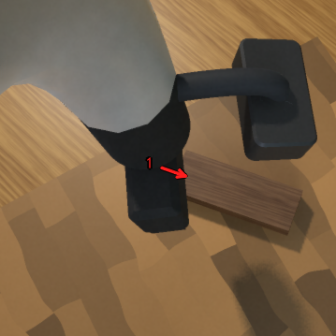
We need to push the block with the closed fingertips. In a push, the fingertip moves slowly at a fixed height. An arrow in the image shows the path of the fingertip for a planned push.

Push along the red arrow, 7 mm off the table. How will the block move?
It slides along with almost no turn.
